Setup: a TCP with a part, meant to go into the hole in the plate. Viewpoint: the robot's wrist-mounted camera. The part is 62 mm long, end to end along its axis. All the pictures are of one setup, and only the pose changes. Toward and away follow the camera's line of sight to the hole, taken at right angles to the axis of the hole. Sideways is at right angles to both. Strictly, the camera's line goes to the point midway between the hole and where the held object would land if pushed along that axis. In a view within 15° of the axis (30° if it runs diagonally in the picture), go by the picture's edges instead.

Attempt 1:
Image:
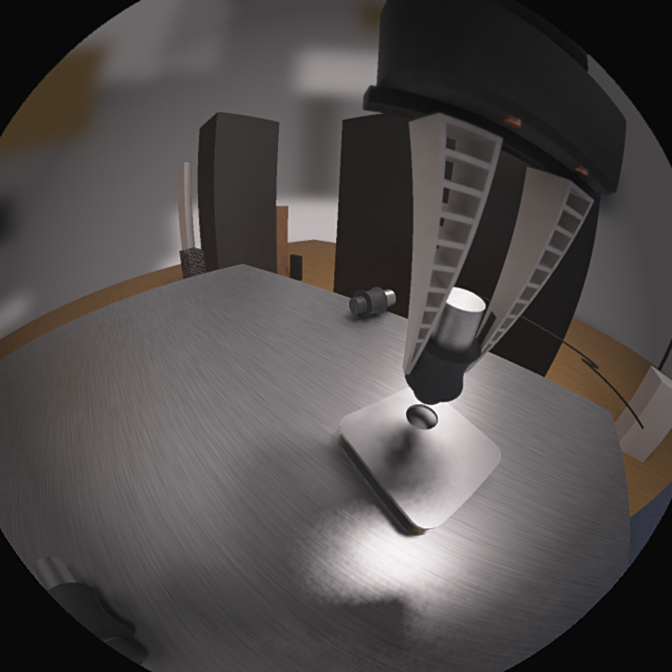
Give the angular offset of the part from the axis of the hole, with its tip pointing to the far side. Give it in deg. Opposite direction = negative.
6.2
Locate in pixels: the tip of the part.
(428, 392)
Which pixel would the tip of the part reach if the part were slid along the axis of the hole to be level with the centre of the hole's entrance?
(419, 413)

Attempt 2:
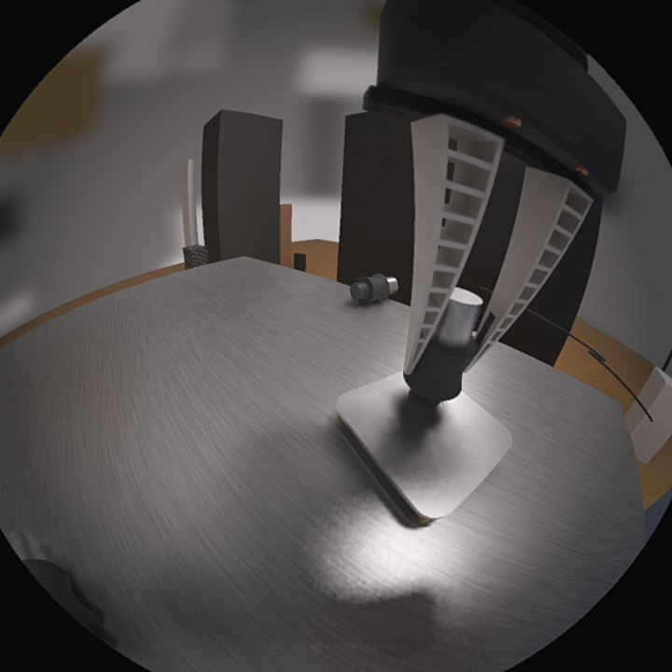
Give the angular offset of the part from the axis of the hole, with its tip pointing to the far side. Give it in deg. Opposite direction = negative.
0.0
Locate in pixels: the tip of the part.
(426, 395)
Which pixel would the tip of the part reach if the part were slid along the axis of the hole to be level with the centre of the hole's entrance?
(426, 396)

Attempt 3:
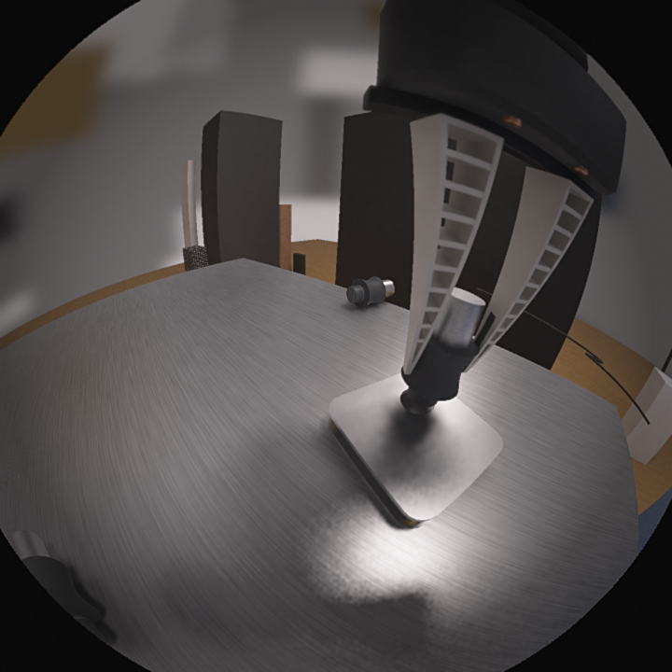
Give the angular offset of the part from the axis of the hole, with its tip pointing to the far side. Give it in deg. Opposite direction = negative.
-3.3
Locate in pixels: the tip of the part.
(422, 395)
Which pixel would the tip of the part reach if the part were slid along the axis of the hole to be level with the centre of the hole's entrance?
(419, 402)

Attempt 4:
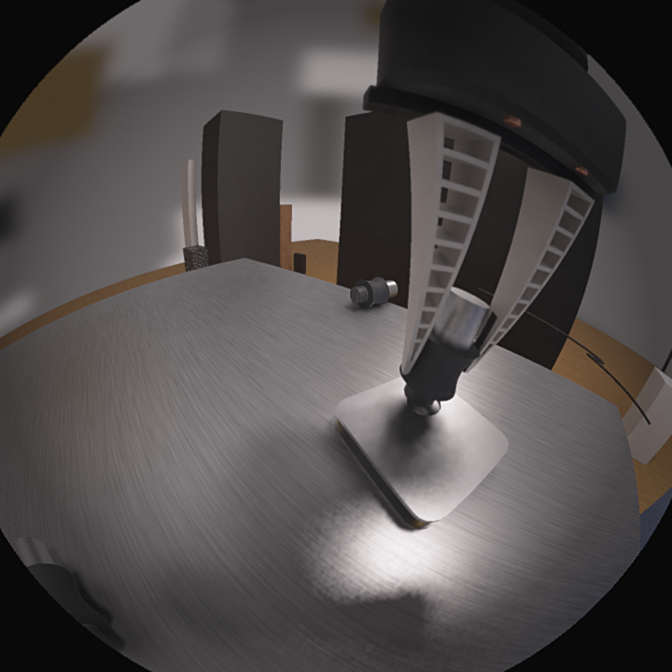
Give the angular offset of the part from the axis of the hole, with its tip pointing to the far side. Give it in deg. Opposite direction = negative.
-5.9
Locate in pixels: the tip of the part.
(418, 395)
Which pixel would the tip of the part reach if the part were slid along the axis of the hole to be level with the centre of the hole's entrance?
(415, 402)

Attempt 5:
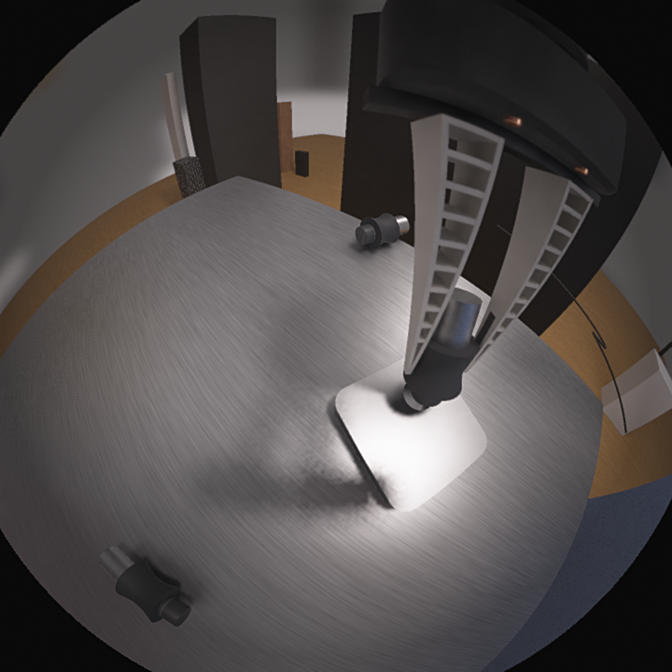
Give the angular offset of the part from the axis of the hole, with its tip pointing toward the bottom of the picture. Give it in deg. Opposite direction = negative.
25.8
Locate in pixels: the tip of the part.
(426, 395)
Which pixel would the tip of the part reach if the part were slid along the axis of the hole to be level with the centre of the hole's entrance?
(420, 400)

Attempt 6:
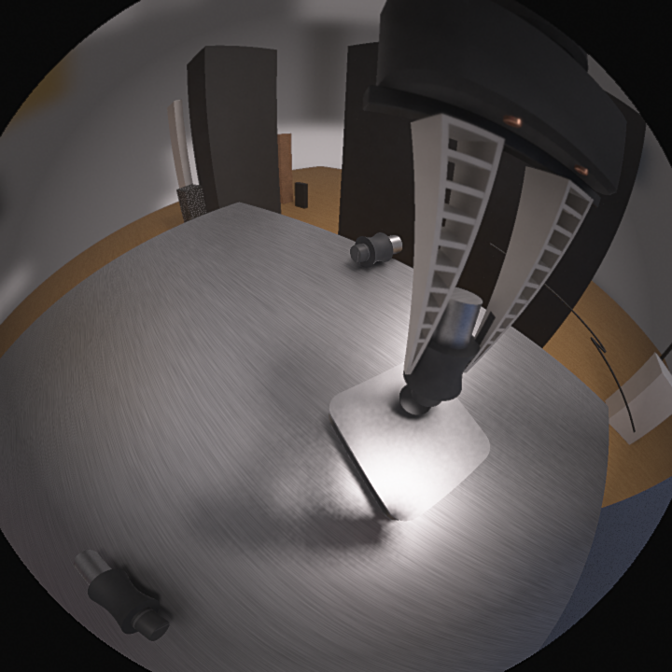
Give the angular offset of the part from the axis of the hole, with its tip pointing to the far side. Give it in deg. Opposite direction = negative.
-13.6
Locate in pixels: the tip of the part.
(426, 395)
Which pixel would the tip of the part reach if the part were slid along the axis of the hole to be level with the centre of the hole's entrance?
(422, 401)

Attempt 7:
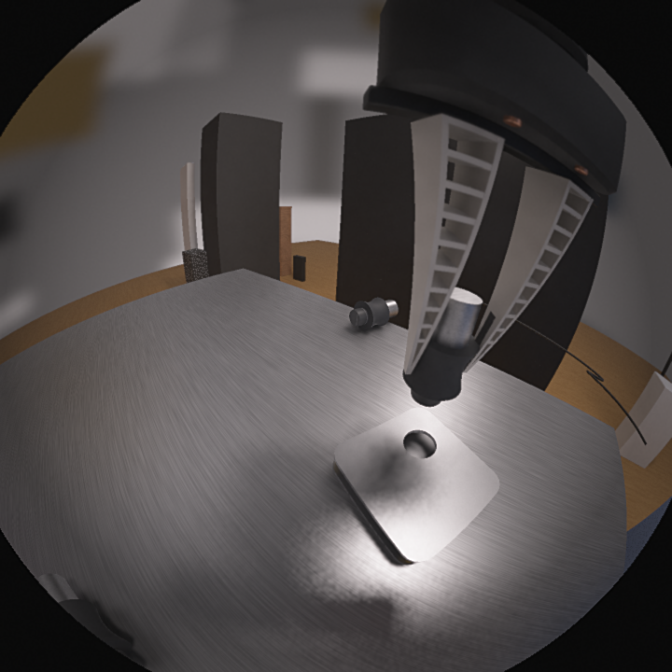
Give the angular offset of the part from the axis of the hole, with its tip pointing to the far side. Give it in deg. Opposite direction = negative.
-0.8
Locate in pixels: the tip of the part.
(425, 395)
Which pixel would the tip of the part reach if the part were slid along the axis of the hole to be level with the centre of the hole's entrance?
(413, 424)

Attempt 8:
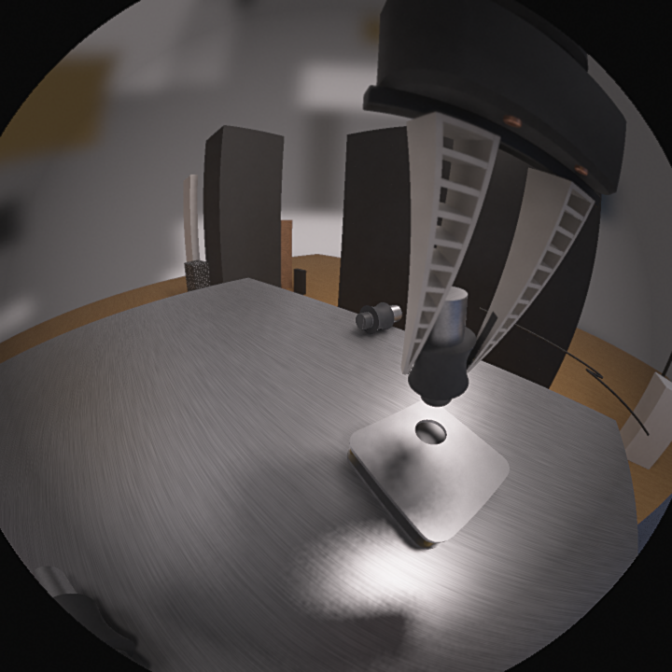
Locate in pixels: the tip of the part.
(436, 396)
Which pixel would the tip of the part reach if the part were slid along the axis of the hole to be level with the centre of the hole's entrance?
(424, 425)
